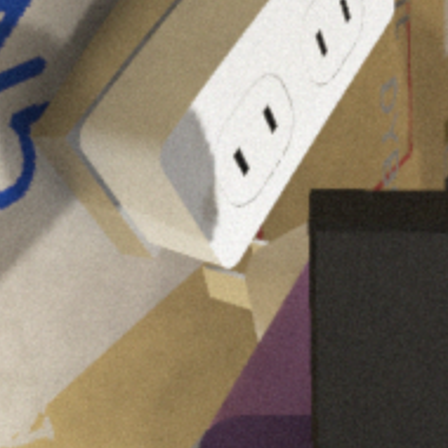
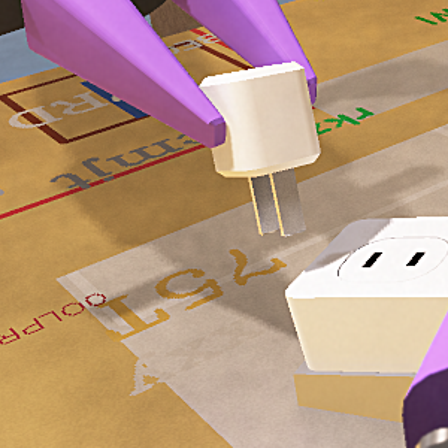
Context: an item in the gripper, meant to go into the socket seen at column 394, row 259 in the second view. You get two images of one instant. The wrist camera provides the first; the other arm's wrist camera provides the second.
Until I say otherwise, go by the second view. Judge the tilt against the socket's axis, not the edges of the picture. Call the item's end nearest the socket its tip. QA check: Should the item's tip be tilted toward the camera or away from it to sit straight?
The tip should be tilted 15° away from the camera.
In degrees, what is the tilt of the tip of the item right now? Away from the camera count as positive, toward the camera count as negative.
-15°
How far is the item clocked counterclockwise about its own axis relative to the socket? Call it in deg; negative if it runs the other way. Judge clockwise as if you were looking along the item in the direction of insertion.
-29
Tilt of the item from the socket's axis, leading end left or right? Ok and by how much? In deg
left, 5°
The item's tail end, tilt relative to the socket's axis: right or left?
right
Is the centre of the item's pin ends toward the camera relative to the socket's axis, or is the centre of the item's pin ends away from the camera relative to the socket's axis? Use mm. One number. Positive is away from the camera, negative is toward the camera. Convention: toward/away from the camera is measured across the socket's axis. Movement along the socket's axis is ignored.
14.0
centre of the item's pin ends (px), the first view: (231, 267)
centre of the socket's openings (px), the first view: (256, 140)
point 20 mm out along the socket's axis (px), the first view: (335, 158)
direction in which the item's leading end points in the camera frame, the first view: [-0.73, -0.21, 0.65]
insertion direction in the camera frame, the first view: [-0.86, -0.28, 0.42]
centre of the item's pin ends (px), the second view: (282, 233)
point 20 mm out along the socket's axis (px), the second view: (375, 190)
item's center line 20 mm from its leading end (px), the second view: (267, 159)
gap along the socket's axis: 10.1 mm
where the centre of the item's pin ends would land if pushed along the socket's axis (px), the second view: (292, 266)
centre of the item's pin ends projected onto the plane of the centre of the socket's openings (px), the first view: (192, 254)
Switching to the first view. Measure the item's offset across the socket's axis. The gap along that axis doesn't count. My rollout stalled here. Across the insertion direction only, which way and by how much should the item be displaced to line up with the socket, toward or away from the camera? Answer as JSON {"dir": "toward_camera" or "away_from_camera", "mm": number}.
{"dir": "away_from_camera", "mm": 11.6}
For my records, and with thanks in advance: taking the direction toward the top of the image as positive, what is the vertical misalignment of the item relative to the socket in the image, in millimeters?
-26.7 mm
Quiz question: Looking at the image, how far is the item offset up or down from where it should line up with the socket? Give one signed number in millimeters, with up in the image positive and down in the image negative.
-26.7 mm
